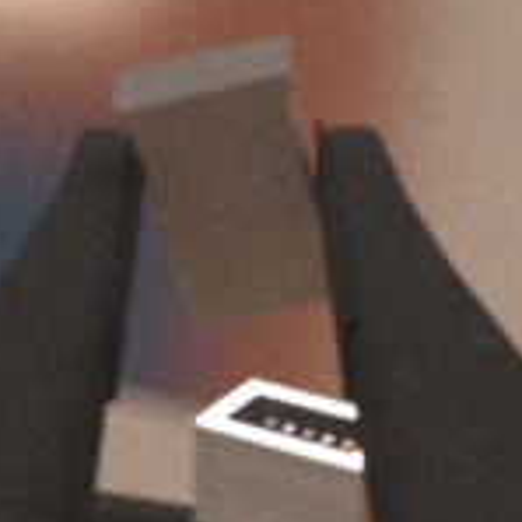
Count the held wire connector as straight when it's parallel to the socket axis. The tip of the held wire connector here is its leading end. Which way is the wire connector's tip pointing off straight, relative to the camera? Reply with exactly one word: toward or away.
away
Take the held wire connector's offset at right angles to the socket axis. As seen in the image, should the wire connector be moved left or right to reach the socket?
Right
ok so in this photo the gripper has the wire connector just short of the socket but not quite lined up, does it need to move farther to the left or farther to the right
farther to the right
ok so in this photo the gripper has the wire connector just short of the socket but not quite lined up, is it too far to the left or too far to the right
too far to the left
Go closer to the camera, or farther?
Farther.
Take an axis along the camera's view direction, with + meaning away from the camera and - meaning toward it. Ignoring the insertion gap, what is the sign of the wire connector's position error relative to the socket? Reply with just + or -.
-
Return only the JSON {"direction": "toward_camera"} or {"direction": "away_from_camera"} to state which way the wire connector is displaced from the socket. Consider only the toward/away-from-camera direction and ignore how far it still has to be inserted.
{"direction": "toward_camera"}
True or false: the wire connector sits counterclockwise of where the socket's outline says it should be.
True.
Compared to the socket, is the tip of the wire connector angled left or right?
Right.
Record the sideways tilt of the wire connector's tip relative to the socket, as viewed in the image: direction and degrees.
Right, 14°
